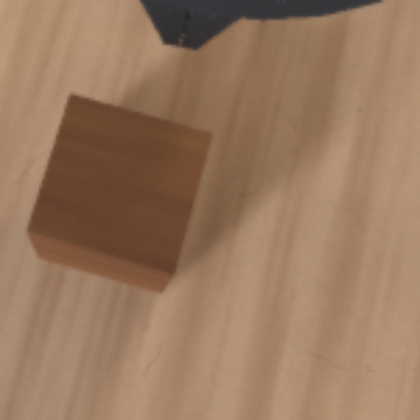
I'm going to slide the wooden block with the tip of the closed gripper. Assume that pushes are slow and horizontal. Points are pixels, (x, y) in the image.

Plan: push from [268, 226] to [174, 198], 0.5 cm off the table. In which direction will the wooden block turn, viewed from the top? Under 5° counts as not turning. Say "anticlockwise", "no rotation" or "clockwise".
anticlockwise
